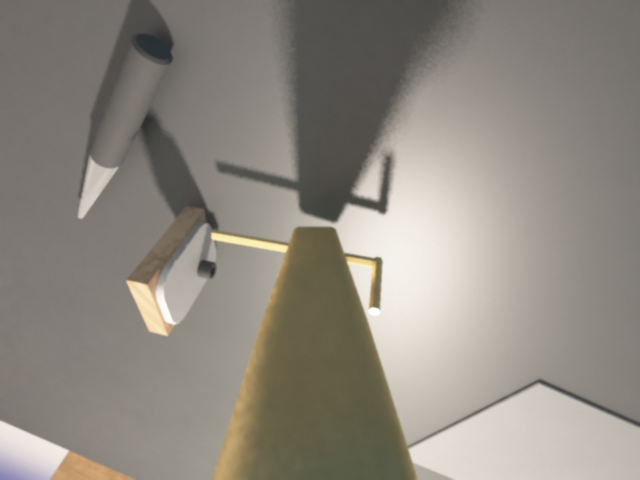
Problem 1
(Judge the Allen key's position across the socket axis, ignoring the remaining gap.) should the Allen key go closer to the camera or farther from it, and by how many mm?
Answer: farther from the camera, 21 mm

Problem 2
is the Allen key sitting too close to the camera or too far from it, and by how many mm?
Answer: too close to the camera, 21 mm

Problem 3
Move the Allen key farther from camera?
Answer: Yes

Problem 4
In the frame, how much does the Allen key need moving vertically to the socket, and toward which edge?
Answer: 14 mm, toward the bottom edge

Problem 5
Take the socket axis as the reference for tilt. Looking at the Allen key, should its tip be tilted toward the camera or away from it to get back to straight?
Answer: away
